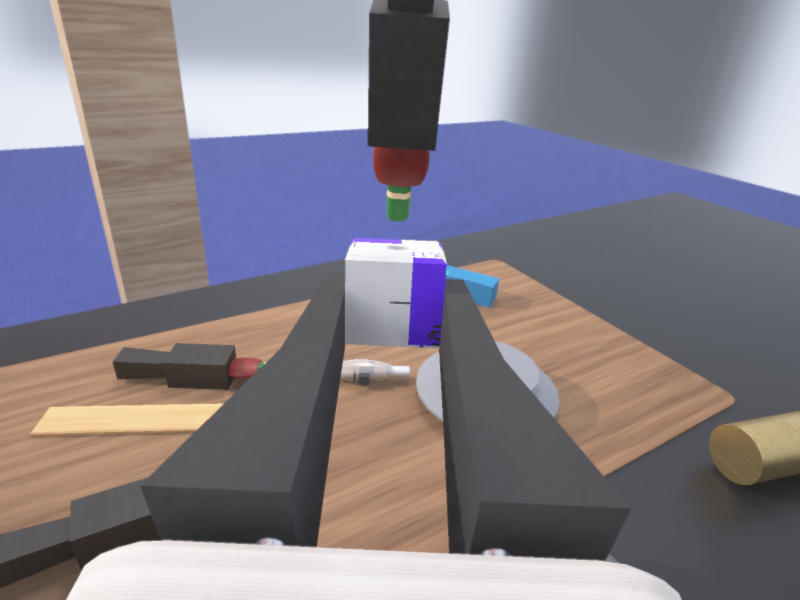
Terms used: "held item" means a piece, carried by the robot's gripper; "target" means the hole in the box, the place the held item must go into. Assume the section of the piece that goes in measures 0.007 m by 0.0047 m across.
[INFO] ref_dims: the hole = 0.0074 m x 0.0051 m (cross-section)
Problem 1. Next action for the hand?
Tilt the piece's rear end 22° away from the camera, pivoting on its tip. Move the piece 1 mm right and 5 mm toward the camera. Then guide it straight in.
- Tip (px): [397, 217]
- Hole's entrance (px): [399, 247]
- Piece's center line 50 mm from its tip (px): [408, 43]
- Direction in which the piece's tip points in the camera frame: [-0.05, 0.73, 0.68]
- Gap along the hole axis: 8 mm
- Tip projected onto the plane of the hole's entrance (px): [396, 242]
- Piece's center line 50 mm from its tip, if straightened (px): [405, 36]
